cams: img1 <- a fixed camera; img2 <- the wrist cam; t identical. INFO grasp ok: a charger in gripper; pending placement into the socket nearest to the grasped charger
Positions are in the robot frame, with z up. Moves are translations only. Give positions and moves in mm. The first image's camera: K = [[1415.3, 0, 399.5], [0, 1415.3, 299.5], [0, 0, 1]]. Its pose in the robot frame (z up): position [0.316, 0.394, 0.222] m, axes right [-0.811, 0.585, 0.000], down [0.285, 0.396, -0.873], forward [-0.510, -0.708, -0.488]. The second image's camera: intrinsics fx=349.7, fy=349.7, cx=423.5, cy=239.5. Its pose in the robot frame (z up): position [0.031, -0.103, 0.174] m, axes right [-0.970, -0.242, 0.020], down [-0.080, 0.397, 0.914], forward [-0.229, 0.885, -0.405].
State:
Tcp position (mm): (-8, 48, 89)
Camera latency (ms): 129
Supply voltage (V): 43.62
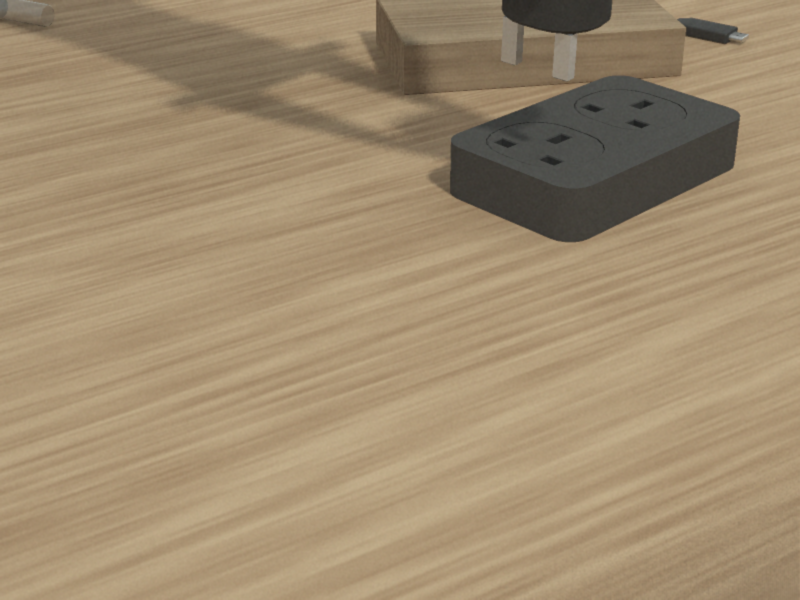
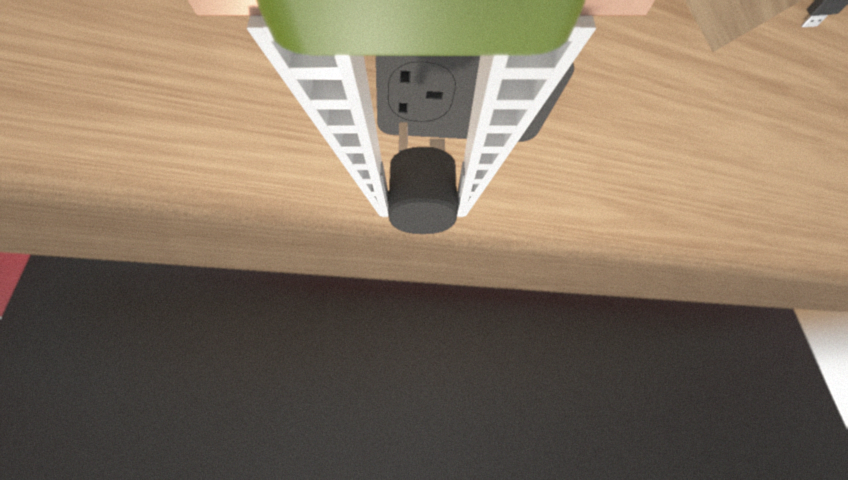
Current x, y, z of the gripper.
(-8, 48, 89)
